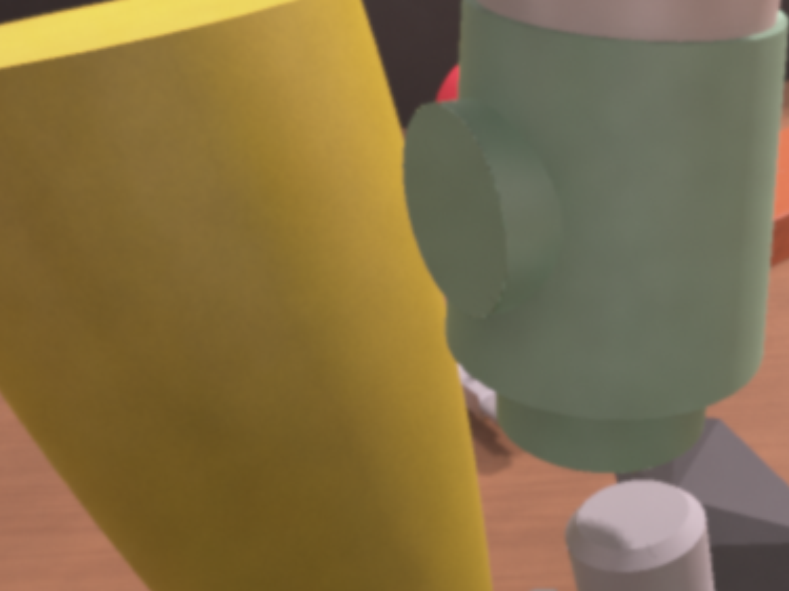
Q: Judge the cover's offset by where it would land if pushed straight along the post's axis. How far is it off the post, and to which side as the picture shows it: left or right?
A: 1.7 mm to the left
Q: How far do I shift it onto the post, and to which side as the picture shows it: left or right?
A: 1.7 mm to the right
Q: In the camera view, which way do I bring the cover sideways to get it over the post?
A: To the right
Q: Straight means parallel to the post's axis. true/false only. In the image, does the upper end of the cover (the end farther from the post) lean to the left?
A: false
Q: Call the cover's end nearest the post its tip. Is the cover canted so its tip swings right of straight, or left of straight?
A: Left
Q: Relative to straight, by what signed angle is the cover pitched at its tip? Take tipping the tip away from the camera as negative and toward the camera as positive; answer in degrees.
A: -4°
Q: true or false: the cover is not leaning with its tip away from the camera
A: false
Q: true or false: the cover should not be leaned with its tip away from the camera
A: true
